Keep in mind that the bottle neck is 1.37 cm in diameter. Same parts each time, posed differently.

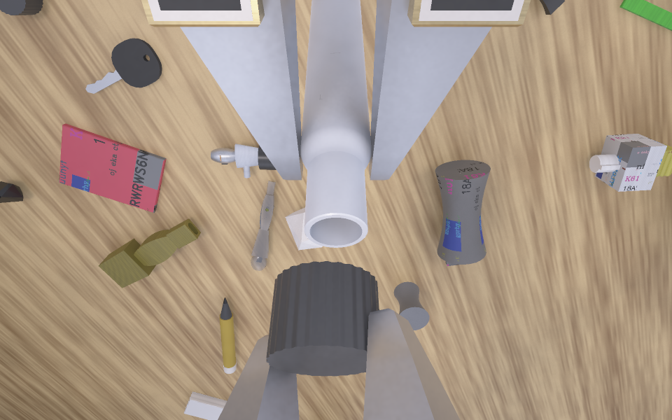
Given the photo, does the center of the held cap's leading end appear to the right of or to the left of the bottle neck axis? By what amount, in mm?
left, 1.9 mm
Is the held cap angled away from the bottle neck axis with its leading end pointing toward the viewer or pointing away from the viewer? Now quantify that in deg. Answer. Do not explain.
away, 1°
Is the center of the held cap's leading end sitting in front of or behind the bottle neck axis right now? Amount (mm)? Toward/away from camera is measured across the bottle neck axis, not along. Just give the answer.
behind, 1.3 mm

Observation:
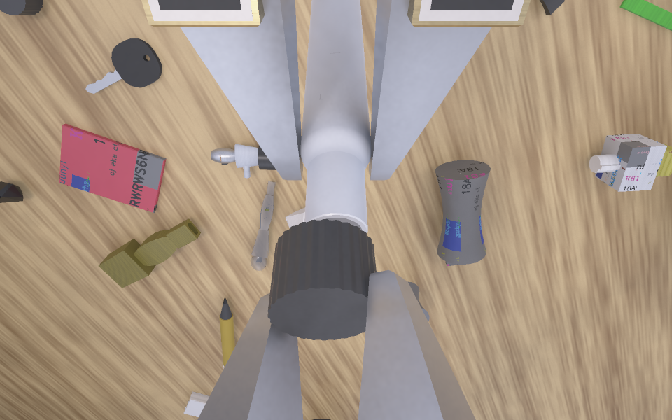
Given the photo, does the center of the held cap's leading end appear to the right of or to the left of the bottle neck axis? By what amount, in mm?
left, 2.3 mm
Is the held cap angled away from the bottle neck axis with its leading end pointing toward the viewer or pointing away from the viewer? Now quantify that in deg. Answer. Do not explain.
away, 7°

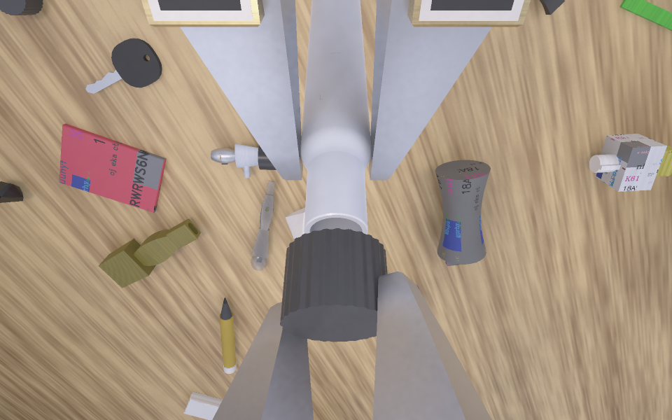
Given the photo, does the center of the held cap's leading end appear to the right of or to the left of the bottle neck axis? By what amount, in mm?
0.0 mm
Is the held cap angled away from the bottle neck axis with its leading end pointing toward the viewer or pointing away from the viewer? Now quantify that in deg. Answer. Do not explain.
0°
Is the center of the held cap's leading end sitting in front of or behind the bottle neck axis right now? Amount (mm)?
0.0 mm

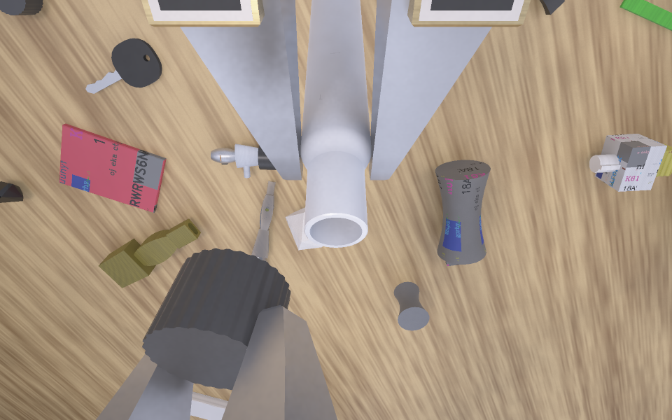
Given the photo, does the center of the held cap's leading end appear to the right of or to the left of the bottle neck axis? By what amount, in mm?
left, 18.6 mm
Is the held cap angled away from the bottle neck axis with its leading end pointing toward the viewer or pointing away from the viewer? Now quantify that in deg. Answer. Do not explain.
away, 11°
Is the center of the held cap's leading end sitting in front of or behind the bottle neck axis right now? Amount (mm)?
in front, 1.2 mm

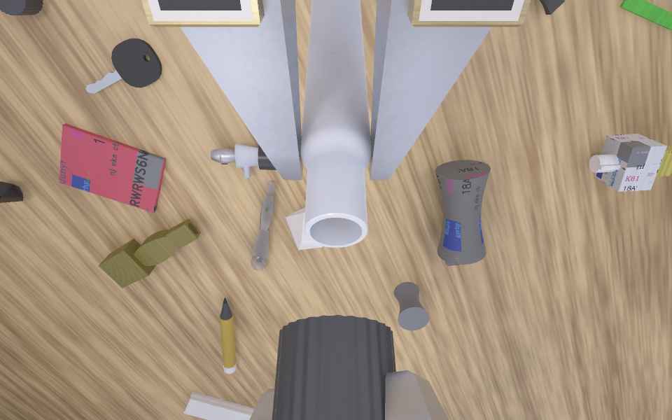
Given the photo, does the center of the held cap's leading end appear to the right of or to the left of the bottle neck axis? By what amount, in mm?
0.0 mm
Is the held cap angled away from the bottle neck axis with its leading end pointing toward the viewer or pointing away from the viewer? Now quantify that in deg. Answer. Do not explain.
0°
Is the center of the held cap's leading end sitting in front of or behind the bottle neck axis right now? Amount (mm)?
0.0 mm

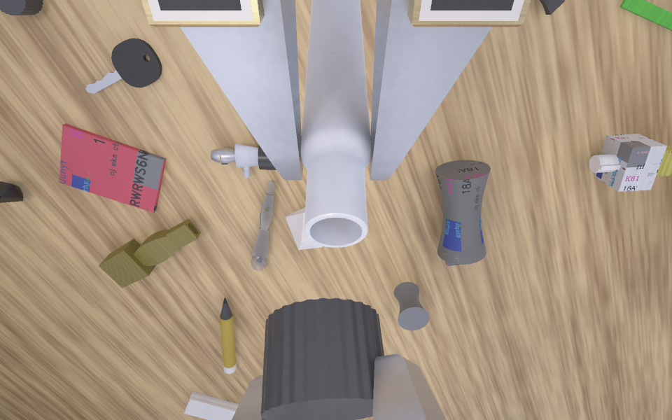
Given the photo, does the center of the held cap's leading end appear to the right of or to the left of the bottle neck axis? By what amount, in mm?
left, 2.4 mm
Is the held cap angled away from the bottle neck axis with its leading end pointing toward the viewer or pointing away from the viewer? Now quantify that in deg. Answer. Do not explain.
away, 2°
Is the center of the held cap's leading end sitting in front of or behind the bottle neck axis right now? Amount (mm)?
in front, 1.3 mm
